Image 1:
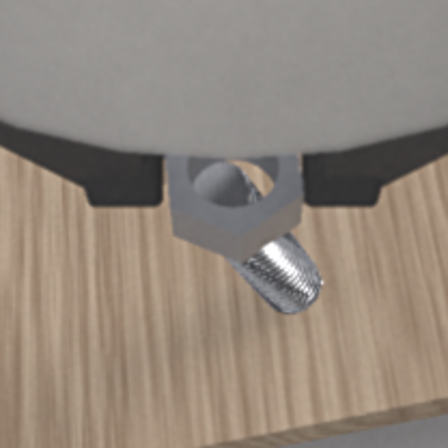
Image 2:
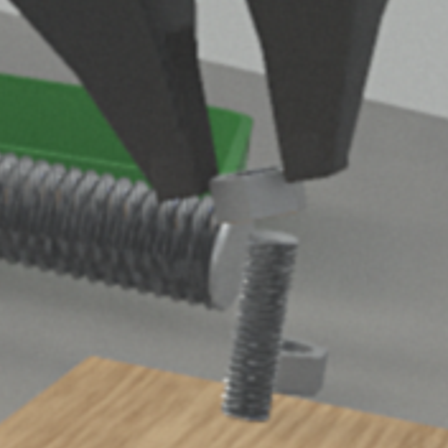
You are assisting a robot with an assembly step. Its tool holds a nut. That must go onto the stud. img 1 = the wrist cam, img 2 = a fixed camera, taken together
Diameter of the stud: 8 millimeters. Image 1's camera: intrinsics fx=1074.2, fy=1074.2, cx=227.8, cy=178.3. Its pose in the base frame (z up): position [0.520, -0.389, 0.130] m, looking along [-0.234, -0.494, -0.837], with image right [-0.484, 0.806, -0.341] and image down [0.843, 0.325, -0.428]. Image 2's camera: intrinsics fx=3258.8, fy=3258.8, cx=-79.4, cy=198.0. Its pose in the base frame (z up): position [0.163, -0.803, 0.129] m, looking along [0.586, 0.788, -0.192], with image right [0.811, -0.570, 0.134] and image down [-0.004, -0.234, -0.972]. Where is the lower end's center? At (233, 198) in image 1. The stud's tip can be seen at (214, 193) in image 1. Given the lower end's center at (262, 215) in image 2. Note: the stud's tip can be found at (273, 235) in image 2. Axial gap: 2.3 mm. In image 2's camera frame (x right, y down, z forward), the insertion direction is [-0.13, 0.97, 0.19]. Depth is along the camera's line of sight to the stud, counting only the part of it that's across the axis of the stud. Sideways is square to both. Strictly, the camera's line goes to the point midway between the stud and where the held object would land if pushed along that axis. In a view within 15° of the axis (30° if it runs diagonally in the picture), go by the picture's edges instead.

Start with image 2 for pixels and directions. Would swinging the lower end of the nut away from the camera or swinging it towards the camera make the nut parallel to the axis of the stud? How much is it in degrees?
away, 5°
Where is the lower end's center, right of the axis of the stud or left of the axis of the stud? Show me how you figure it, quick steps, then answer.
Lower end at (262, 215), stud at (273, 235)
Gap along the axis ≈ 2.3 mm
Pushed straight on, it lands at (260, 230)
Its miss has a component of 14.2 px left
Scale that way ≈ 6.62 px/mm
Offset = 14.2 / 6.62 = 2.1 mm
Answer: left
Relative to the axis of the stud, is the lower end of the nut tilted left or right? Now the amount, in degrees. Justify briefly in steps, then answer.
Lower end at (262, 215)
10 mm back along its center line: (250, 151)
If it were straight, that would be at (272, 151)
The difference has a component of 21.5 px left
At about 6.62 px/mm, that's 21.5 / 6.62 = 3.2 mm
Its rear end leans asin(3.2 / 10) = 19° that way, so its lower end points right
Answer: right, 19°
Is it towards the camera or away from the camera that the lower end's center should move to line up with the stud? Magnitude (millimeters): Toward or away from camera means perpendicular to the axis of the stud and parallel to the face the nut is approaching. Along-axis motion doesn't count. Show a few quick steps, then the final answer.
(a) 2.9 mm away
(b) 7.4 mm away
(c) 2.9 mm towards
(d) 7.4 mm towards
Image 2: lower end at (262, 215), stud at (273, 235)
Image 1: lower end at (233, 198), stud at (214, 193)
Let g be the gap along the axis, d the offset away from image 2's camera, and s the offset to the right in image 2
s ≈ -2.1 mm
In image 2 it looks 2.8 mm out along the axis: 0.98 g + 0.19 d = 2.8
In image 1 it looks -1.6 mm out along the axis: 0.54 g - 0.79 d + 0.28 s = -1.6
Solving: g = 2.3 mm, d = 2.9 mm
Answer: c
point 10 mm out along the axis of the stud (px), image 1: (178, 150)
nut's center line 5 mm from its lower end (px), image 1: (233, 175)
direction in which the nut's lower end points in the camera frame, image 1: [0.01, 0.47, 0.88]
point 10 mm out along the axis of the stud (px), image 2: (283, 171)
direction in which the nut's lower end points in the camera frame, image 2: [0.18, 0.98, 0.07]
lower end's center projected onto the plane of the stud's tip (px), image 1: (240, 207)
